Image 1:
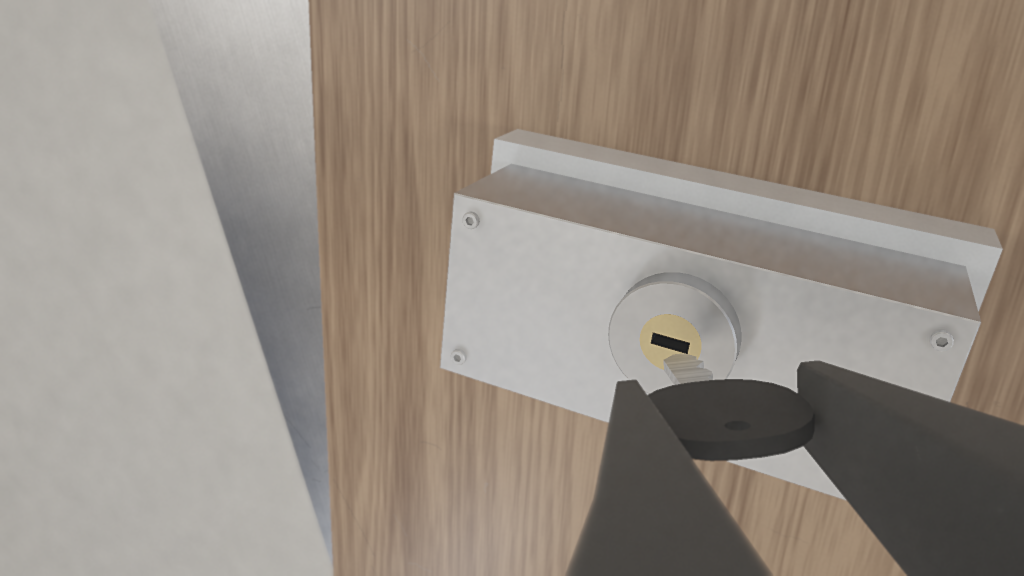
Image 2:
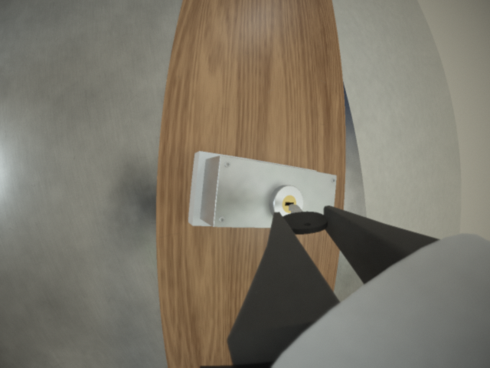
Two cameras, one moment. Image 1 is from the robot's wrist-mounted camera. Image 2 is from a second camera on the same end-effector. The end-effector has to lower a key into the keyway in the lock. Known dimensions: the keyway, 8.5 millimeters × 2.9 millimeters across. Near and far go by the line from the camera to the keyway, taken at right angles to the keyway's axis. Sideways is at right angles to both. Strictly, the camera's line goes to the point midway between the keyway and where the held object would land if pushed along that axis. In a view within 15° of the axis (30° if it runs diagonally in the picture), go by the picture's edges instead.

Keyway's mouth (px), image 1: x=670, y=343
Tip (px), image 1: x=679, y=358
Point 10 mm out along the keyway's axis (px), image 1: x=659, y=362
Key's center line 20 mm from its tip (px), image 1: x=703, y=390
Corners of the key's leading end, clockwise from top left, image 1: x=673, y=354, x=684, y=353, x=684, y=363, x=673, y=364
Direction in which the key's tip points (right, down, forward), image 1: [-0.03, -0.20, 0.98]
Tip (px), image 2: x=291, y=205
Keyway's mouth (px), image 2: x=289, y=204
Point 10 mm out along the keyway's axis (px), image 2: x=297, y=205
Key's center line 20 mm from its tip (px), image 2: x=298, y=214
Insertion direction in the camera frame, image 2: [-0.44, -0.02, 0.90]
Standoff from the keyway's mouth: 7.6 mm
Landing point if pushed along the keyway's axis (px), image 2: x=285, y=204
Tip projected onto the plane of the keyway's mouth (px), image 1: x=686, y=344
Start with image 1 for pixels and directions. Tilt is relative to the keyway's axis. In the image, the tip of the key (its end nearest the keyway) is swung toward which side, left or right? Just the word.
left
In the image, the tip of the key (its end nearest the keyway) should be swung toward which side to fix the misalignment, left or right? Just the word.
right
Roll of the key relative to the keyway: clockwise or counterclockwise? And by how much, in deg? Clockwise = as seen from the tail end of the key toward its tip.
14 deg counterclockwise
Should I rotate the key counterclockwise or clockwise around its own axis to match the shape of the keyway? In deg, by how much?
14 deg clockwise
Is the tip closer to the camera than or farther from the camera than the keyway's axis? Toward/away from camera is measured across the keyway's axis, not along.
Closer
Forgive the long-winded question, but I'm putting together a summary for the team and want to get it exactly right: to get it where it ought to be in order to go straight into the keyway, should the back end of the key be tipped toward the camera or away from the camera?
Away
